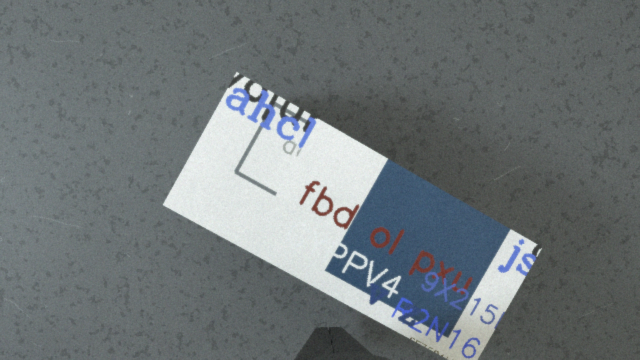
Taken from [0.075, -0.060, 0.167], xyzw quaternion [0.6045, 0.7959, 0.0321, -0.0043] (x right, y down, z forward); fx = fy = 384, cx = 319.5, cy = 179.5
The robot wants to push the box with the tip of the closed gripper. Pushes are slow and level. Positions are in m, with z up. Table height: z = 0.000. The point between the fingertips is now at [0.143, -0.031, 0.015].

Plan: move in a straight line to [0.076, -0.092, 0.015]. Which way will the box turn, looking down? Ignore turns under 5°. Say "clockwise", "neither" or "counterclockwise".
clockwise

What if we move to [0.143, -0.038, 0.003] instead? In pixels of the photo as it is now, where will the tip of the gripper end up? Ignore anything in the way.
[310, 327]
